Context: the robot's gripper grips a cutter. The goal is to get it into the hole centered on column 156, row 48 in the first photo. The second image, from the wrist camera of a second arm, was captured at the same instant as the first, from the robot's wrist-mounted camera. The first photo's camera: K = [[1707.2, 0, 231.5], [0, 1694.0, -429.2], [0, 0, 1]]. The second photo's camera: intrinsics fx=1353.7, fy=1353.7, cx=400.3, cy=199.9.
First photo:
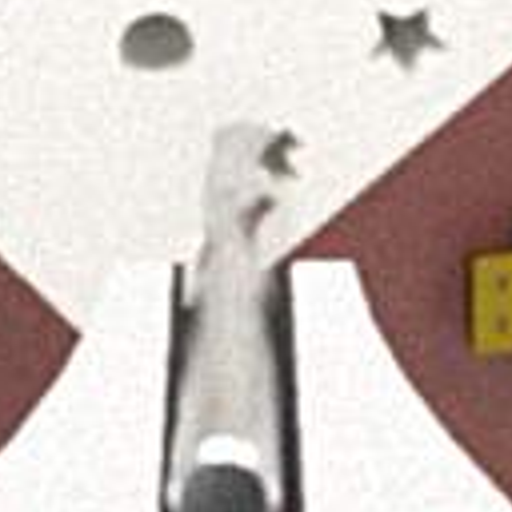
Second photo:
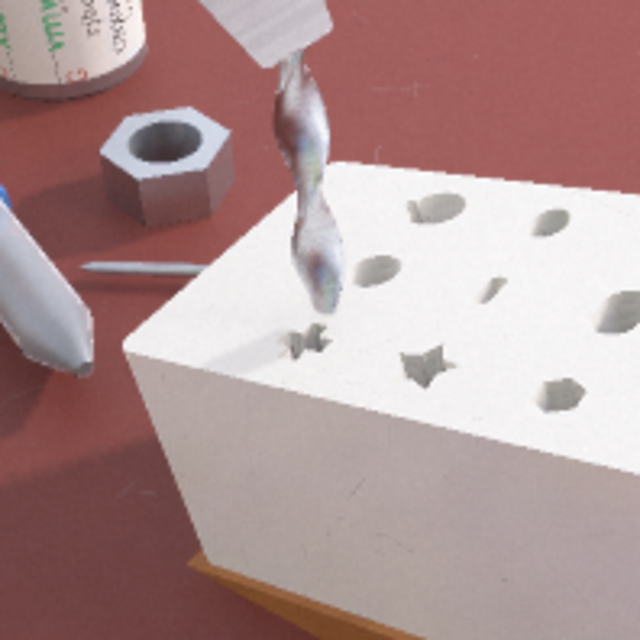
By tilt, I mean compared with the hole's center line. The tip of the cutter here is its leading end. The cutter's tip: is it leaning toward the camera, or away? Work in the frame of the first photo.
away
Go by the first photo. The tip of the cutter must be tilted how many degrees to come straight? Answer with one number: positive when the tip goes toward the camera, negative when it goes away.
+9°
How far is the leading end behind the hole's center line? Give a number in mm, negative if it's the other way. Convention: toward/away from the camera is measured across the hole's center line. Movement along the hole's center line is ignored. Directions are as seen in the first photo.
10.0
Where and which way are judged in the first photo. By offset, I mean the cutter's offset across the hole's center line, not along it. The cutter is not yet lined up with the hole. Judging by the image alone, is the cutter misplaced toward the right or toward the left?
Toward the right
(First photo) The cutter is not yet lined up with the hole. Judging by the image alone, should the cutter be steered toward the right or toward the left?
Toward the left
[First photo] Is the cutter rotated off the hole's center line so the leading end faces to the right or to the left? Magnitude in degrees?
Right, 4°
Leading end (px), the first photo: [242, 136]
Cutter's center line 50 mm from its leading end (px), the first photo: [231, 350]
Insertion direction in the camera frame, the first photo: [-0.05, -0.17, 0.98]
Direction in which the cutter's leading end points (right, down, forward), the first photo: [0.02, -0.02, 1.00]
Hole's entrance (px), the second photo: [374, 271]
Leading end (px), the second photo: [324, 304]
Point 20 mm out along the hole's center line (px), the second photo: [342, 158]
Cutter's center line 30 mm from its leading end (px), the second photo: [298, 111]
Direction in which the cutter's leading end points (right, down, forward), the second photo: [0.10, 0.92, 0.38]
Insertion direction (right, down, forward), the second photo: [0.22, 0.85, 0.48]
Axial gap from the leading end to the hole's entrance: 3.0 mm
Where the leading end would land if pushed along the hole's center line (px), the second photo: [329, 321]
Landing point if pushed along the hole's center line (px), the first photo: [241, 123]
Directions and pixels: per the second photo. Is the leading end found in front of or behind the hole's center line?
In front
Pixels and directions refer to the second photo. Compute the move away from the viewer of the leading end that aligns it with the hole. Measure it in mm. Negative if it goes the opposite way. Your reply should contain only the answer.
10.1
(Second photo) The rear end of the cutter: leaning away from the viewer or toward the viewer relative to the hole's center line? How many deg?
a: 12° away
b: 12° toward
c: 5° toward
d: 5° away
d
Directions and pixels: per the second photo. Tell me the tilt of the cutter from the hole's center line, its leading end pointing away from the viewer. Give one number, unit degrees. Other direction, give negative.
-5
